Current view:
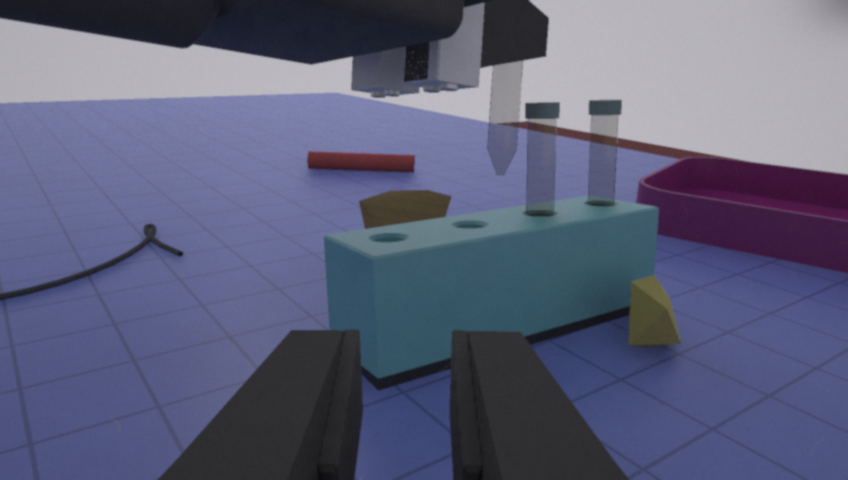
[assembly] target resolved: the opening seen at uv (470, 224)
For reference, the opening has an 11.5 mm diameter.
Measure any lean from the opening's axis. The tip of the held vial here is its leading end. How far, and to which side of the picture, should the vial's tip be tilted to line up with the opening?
4° to the right
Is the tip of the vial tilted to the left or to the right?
The tip is tilted to the left.
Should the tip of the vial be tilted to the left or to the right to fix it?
The tip should be tilted to the right.
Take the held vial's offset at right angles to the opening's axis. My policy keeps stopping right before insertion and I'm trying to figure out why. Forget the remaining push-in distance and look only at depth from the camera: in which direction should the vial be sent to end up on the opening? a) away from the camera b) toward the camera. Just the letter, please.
b
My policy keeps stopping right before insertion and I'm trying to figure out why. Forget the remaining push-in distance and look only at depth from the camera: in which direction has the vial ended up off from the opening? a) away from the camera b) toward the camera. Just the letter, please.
a
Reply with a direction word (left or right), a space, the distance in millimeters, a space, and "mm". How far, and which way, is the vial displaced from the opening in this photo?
right 11.0 mm
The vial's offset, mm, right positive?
11.0 mm
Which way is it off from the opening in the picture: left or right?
Right
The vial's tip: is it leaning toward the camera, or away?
toward
